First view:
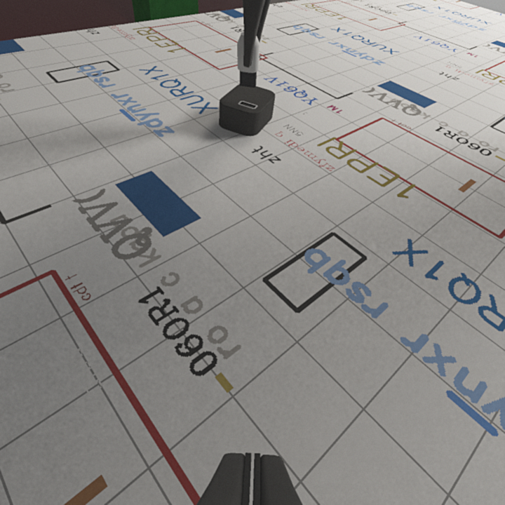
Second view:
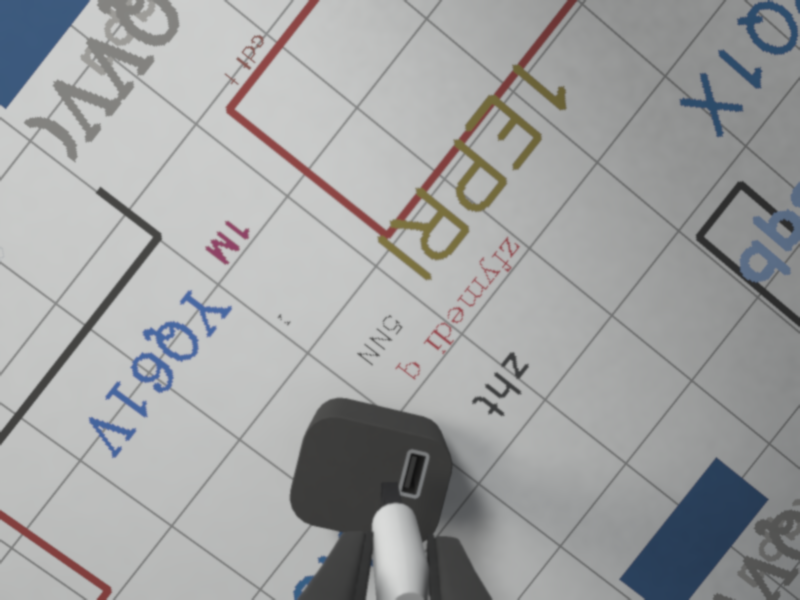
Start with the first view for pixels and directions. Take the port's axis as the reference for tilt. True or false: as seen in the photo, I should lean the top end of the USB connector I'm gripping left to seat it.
False
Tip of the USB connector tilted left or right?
Right
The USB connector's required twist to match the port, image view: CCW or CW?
CW
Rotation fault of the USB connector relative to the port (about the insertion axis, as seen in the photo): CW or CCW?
CCW
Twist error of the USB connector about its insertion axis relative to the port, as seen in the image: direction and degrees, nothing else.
counterclockwise 11.9°
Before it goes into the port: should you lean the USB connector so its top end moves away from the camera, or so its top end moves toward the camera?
away
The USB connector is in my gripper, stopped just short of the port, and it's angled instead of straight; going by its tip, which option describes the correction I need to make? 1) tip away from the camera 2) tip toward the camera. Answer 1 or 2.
2
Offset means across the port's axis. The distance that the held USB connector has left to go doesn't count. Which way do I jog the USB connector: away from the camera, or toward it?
toward
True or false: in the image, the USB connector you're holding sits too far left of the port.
True
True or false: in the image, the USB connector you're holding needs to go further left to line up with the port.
False
